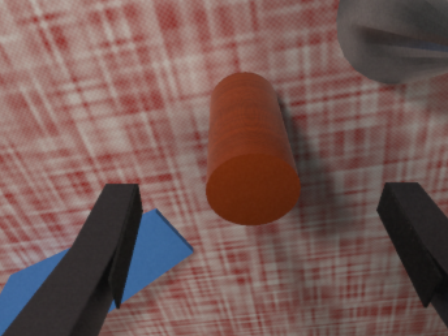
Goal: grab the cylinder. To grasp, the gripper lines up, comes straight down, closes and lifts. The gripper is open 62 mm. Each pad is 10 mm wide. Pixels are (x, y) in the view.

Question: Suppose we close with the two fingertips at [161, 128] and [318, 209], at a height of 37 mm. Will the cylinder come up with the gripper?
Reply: Yes.
